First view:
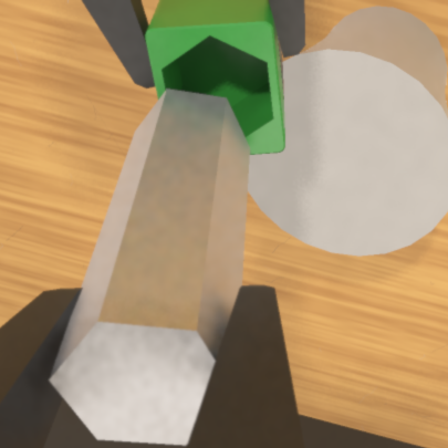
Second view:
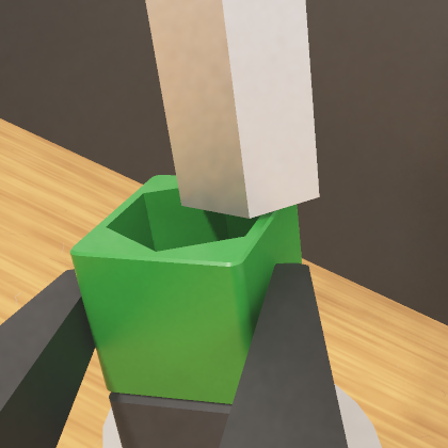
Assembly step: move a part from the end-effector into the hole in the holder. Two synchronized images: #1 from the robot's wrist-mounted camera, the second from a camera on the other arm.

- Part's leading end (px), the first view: [193, 139]
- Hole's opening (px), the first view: [219, 94]
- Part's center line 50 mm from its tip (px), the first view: [167, 269]
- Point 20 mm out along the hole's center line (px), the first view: [213, 135]
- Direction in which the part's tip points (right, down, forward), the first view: [-0.10, -0.59, 0.80]
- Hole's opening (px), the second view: [191, 213]
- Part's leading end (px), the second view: [252, 185]
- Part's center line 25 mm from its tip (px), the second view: [233, 24]
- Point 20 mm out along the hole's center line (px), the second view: [169, 82]
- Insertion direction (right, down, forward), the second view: [0.01, 0.86, 0.51]
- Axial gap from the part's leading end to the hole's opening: 1.1 mm
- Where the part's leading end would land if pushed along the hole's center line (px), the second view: [253, 191]
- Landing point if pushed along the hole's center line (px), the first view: [193, 137]
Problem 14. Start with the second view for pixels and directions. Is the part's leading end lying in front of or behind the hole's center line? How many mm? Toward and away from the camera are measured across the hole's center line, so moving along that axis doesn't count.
Behind, 5.6 mm
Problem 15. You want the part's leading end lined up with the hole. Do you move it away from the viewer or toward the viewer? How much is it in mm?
Toward, 5.6 mm
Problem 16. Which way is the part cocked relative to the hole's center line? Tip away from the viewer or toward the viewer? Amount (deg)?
0 degrees
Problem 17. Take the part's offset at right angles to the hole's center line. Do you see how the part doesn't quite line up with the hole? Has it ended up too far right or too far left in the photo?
It's ended up too far right.
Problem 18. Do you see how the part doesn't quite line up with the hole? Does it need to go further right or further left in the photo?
It needs to go further left.
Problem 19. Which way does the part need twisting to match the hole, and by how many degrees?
Clockwise, 17°
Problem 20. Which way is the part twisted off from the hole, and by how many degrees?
Counterclockwise, 17°
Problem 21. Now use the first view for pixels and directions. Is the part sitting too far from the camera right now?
Yes
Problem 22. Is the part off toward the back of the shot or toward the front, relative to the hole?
Toward the back
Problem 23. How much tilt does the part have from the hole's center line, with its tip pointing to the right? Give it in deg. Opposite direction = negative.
0
